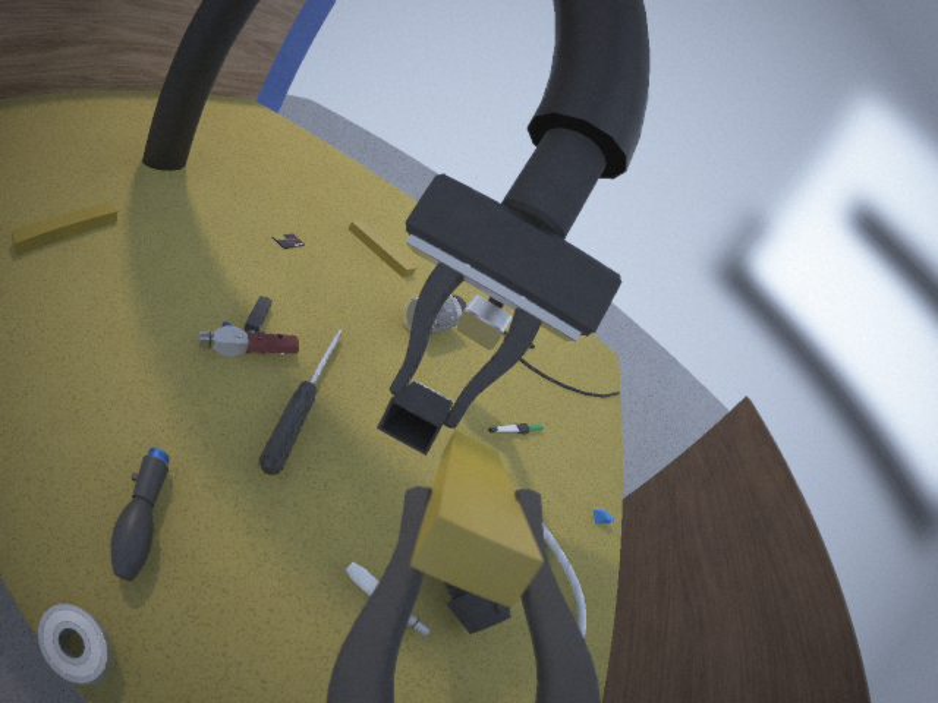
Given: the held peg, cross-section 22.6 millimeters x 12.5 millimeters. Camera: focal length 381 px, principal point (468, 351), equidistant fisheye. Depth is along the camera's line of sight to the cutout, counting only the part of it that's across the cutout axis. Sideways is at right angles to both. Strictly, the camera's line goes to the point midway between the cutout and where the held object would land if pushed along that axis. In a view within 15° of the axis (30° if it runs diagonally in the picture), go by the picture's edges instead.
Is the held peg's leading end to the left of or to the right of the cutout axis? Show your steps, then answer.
Leading end at (470, 452), cutout at (408, 427)
Gap along the axis ≈ 1.4 mm
Pushed straight in, it lands at (470, 451)
Its miss has a component of 65.9 px to the right
Scale that way ≈ 2.1 px/mm
Offset = 65.9 / 2.1 = 31.4 mm
Final answer: right
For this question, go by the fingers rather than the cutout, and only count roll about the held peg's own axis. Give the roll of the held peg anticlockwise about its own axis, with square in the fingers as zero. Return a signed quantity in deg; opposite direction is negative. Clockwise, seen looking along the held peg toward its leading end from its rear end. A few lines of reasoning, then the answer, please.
Across its leading end, its midline runs from (448, 441) to (491, 462)
Square in the fingers, that would run from (446, 451) to (493, 452)
So it's rolled about 26° clockwise
Final answer: -26
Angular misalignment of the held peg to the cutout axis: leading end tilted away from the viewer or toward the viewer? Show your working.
Leading end at (470, 452)
50 mm back along its center line: (471, 481)
If it were straight, that would be at (462, 498)
The difference has a component of 18.5 px toward the viewer
At about 2.59 px/mm, that's 18.5 / 2.59 = 7.1 mm
Its rear end leans asin(7.1 / 50) = 8° that way, so its leading end points away from the viewer
Final answer: away
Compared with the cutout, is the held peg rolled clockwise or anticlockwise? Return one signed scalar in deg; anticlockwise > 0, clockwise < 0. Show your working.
Across its leading end, its midline runs from (448, 441) to (491, 462)
Matched to the cutout, that would run from (448, 440) to (491, 462)
So it's rolled about 1° anticlockwise
Final answer: 1
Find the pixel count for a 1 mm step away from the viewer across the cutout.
2.0
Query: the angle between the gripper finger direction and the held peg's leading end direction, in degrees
45 degrees
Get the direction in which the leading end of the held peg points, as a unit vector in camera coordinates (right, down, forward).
[-0.01, 0.06, 1.00]
